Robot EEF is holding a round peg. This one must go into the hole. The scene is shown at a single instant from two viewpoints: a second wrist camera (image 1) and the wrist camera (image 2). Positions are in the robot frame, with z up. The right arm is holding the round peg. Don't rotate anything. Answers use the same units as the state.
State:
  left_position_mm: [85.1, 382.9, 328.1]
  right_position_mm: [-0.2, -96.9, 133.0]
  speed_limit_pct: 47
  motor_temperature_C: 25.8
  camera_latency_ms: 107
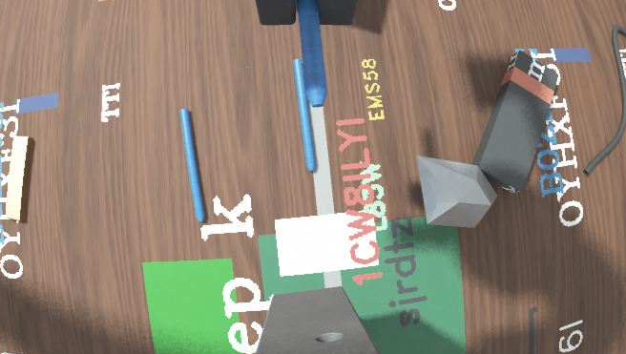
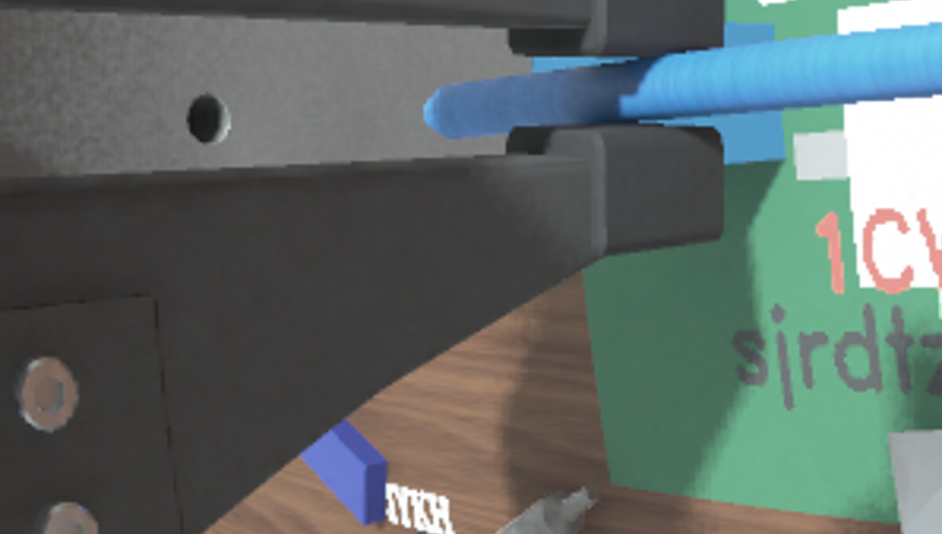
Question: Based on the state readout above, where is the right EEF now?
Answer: [-0.2, -96.9, 133.0]
